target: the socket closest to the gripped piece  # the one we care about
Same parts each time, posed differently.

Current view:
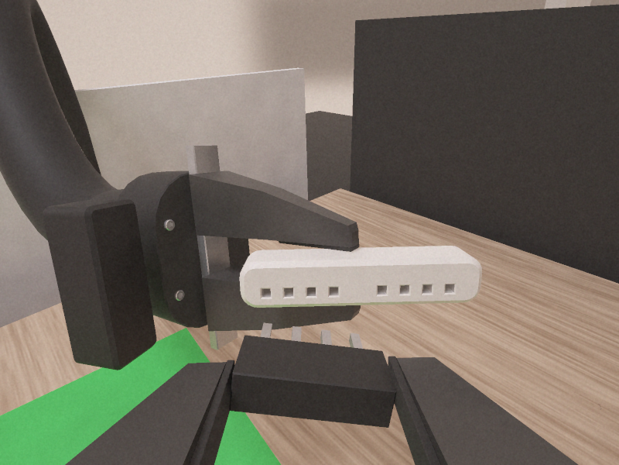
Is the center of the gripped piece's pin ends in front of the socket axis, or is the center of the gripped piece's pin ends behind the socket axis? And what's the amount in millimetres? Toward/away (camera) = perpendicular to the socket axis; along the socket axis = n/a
In front, 0.6 mm
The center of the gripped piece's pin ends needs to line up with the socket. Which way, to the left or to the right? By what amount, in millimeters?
Left, 3.5 mm
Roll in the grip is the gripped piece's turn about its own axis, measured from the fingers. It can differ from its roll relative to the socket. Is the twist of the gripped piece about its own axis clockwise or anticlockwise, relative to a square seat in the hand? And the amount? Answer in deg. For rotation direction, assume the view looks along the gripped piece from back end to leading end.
Clockwise, 9 deg
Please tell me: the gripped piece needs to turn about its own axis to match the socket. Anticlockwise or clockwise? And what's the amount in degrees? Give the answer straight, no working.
Anticlockwise, 9 deg
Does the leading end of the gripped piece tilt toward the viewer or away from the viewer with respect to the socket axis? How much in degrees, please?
0 deg
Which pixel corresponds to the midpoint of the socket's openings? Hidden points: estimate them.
[300, 292]
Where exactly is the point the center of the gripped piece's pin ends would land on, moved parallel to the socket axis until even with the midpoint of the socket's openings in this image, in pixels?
[309, 291]
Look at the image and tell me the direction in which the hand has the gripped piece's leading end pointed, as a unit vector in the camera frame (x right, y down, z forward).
[-0.01, -0.24, 0.97]
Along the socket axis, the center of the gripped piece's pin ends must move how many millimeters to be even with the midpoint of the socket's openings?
28.5 mm

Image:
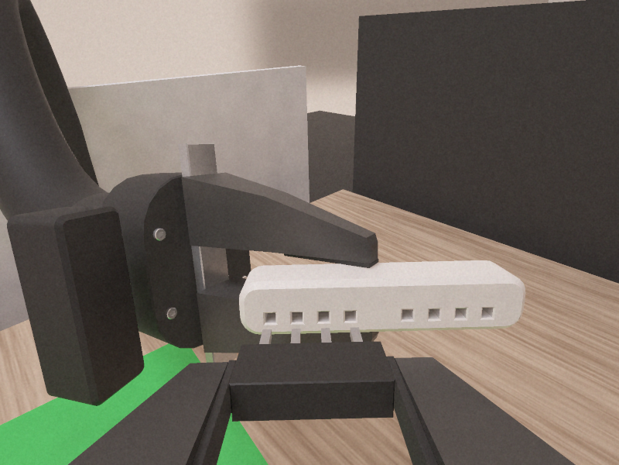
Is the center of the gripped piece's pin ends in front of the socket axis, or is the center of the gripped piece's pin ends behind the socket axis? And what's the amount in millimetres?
0.0 mm
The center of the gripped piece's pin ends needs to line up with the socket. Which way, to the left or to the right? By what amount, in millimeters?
0.0 mm
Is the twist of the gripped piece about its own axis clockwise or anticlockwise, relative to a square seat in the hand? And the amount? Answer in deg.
0 deg
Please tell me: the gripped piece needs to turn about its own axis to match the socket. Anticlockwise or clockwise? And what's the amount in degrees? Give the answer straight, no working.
0 deg
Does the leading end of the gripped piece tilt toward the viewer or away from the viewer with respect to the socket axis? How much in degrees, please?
0 deg
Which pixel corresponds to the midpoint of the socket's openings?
[310, 317]
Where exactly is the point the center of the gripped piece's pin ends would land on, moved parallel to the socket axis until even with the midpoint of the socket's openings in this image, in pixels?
[310, 317]
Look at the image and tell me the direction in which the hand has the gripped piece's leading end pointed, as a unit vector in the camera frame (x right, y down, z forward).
[-0.01, -0.24, 0.97]
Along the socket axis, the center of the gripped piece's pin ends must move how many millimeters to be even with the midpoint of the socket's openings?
8.6 mm

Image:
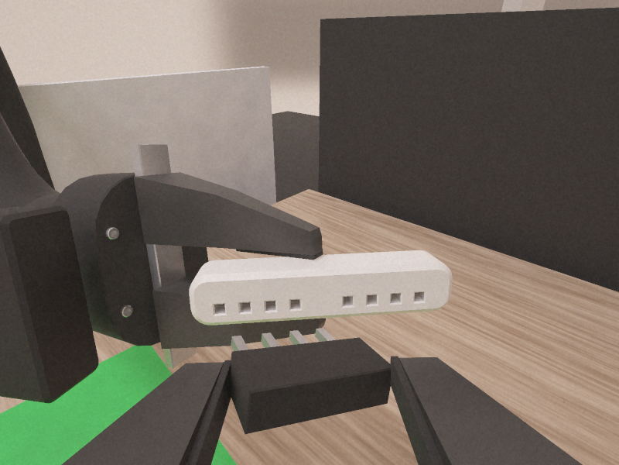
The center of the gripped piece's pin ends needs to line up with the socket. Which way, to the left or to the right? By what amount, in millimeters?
Left, 6.7 mm
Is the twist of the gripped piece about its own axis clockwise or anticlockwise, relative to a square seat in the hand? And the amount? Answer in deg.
Clockwise, 9 deg
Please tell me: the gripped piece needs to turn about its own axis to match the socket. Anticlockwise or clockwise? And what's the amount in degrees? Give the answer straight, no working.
Anticlockwise, 9 deg
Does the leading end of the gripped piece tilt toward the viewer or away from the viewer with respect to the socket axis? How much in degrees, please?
Away, 2 deg
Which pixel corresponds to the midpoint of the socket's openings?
[257, 307]
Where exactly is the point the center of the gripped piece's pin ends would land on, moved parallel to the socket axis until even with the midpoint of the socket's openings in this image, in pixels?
[279, 306]
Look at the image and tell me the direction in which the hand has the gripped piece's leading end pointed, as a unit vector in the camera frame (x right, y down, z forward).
[-0.42, -0.21, 0.88]
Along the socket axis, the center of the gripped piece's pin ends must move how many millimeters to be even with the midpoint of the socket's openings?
18.3 mm

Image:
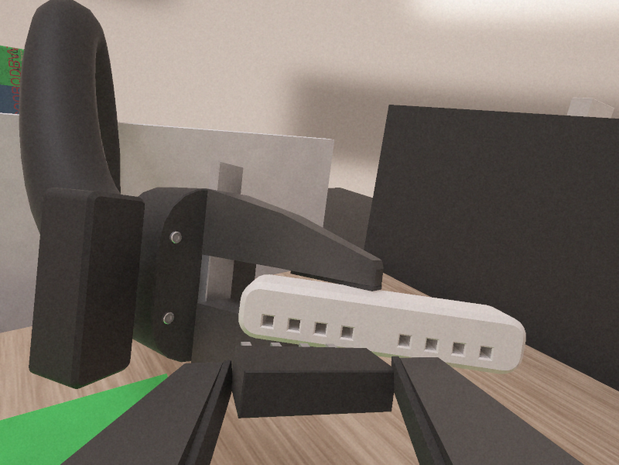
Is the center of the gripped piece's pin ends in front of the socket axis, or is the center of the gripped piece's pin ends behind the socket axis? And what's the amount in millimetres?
Behind, 3.6 mm
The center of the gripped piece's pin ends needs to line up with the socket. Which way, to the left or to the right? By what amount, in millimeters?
Right, 4.1 mm
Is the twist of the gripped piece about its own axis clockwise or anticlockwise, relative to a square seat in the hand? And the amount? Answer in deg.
Clockwise, 9 deg
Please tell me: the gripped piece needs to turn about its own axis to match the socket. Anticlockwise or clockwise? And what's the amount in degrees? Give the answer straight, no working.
0 deg
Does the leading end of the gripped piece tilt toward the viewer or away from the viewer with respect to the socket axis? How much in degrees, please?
Away, 4 deg
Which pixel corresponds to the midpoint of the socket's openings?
[307, 327]
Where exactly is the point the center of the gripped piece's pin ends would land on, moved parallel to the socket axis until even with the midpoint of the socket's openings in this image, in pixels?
[291, 336]
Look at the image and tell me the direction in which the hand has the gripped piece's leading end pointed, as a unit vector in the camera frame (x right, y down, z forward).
[-0.31, -0.03, 0.95]
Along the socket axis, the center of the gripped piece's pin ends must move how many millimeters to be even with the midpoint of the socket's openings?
9.2 mm

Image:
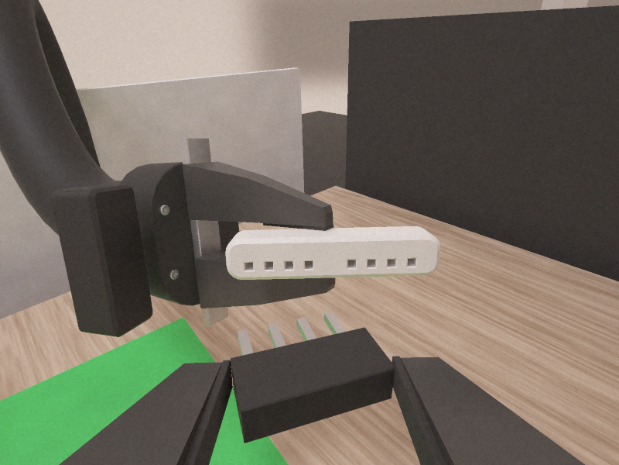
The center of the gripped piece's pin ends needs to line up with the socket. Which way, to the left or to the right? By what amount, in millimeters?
Left, 5.6 mm
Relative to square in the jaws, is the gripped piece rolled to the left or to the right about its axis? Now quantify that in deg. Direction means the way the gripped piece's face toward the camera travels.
Right, 2 deg
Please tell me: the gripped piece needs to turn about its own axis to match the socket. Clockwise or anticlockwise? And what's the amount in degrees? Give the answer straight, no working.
0 deg
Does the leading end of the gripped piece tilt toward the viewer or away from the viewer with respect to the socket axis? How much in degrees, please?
Toward, 6 deg
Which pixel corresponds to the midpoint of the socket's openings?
[279, 266]
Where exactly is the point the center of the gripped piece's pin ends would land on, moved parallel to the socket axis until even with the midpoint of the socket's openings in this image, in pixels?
[293, 266]
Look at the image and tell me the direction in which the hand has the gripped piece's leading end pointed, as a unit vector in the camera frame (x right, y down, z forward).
[-0.33, -0.37, 0.87]
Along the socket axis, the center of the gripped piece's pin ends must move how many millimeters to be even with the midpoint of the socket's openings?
47.5 mm
